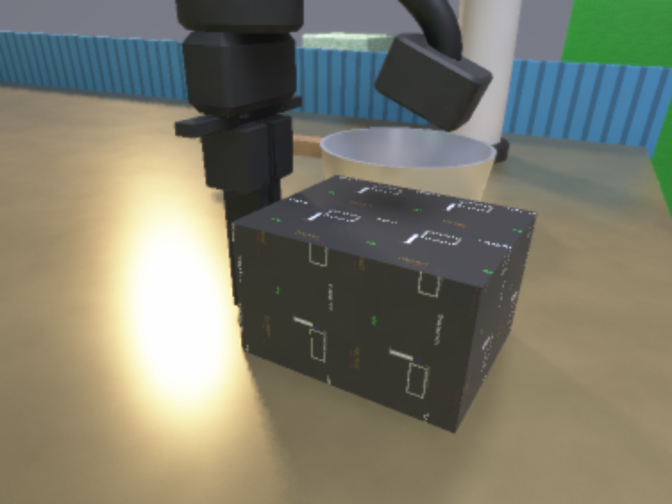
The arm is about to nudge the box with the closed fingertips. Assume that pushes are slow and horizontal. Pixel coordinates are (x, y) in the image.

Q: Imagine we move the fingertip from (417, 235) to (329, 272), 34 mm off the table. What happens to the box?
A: It slides, and turns counterclockwise by about 30° (seen from above).
